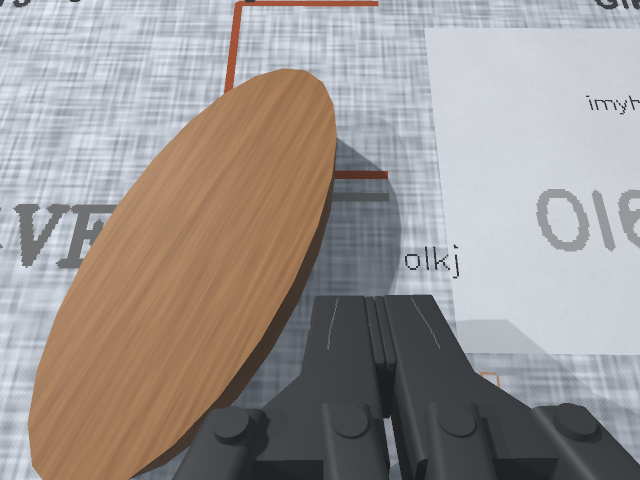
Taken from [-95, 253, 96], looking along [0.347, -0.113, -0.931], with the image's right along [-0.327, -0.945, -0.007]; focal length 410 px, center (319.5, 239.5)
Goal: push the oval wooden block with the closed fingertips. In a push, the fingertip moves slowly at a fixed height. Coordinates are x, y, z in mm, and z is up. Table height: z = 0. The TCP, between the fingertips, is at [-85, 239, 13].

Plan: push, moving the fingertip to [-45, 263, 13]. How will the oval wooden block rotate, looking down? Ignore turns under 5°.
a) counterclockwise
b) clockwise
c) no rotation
a
